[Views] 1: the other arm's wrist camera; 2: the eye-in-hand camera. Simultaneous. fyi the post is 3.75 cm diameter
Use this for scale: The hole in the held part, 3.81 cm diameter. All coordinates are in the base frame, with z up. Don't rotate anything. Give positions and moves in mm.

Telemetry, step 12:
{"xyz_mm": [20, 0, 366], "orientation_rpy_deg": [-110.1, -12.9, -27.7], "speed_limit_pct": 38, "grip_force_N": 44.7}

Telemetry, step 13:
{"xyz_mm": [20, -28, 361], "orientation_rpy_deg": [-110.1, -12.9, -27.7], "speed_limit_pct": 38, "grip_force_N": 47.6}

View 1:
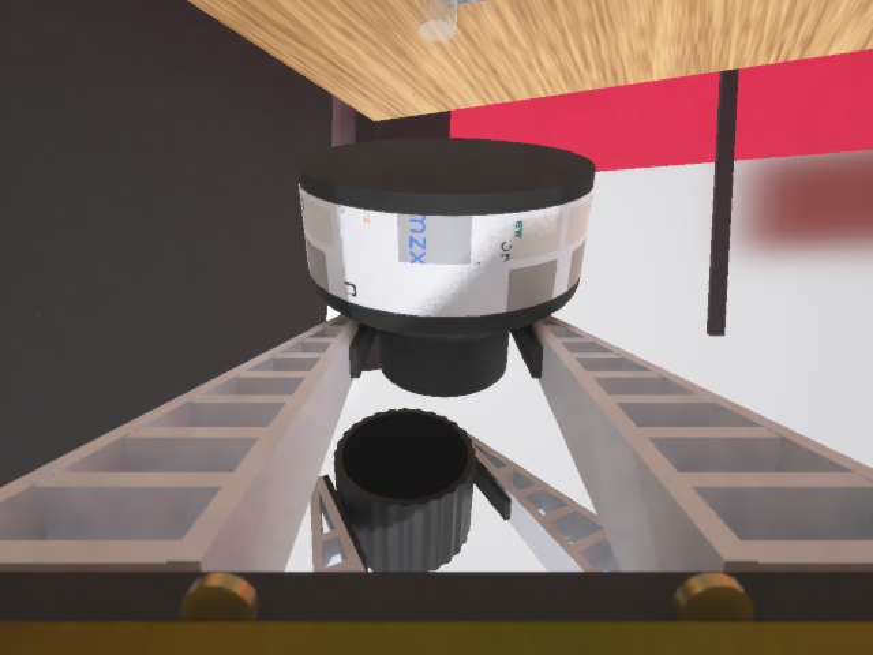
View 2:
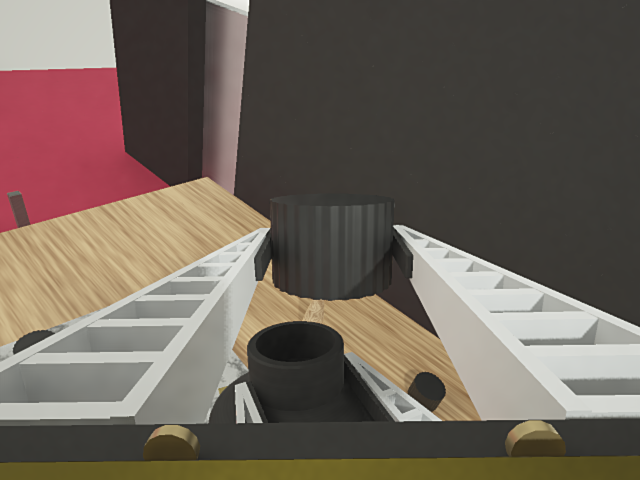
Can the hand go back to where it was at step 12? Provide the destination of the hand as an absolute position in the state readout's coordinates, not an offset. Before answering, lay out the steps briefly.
Now at [20, -28, 361]
Move by [0, 28, 5]
x: 20 + 0 = 20
y: -28 + 28 = 0
z: 361 + 5 = 366
Final answer: [20, 0, 366]
